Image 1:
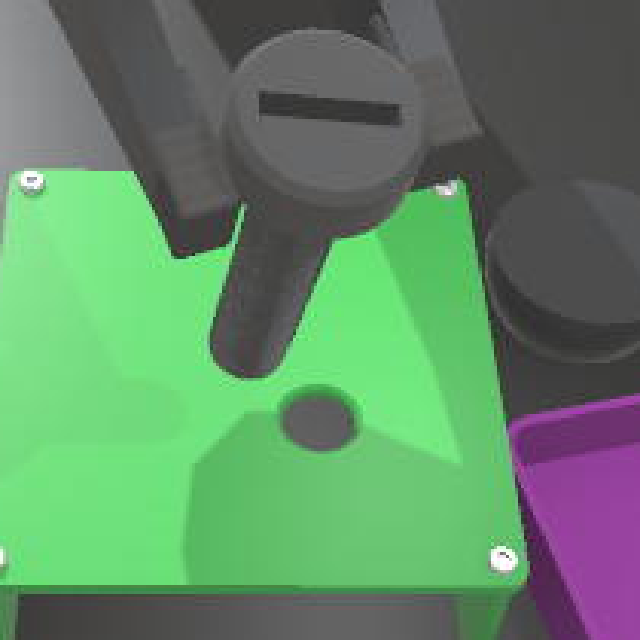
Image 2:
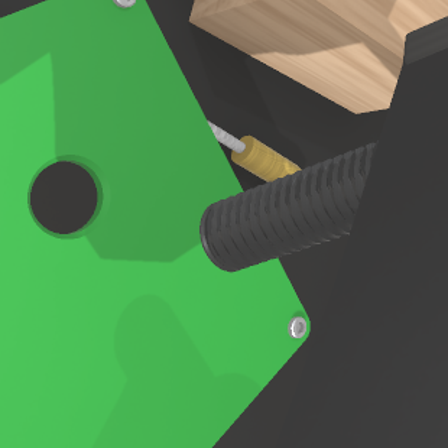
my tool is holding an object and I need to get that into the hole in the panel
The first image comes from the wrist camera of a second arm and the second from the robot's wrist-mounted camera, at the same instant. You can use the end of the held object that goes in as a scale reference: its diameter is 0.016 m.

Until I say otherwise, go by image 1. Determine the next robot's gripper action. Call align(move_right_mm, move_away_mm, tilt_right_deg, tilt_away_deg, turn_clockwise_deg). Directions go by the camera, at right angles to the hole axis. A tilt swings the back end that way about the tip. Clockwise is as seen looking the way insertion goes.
align(16.4, 9.0, -8, 14, 0)
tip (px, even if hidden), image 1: (247, 345)
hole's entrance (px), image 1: (319, 417)
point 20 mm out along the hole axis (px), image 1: (327, 361)
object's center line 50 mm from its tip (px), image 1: (291, 219)
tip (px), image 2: (225, 236)
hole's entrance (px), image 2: (70, 196)
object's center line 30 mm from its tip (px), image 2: (338, 196)
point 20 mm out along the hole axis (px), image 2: (122, 190)
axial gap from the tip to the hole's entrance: 33.6 mm
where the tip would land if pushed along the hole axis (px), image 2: (132, 242)
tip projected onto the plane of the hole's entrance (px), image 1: (240, 443)

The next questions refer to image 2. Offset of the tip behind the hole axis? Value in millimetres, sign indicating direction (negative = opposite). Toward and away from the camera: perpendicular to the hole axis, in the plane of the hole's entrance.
14.6

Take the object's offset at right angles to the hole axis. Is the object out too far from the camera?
Yes
